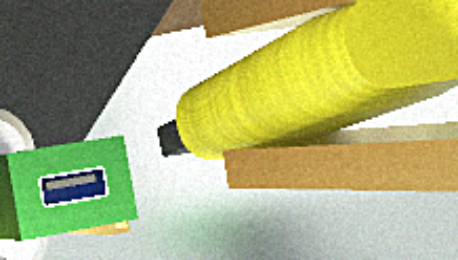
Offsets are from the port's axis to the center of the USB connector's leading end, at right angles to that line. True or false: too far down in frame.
False
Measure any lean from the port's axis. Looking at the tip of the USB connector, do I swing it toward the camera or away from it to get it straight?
Toward
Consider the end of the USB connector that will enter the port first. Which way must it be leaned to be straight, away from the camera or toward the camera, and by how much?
Toward the camera, 5°
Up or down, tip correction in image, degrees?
Up 7°
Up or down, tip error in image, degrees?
Down 7°
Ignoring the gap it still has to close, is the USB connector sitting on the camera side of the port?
No
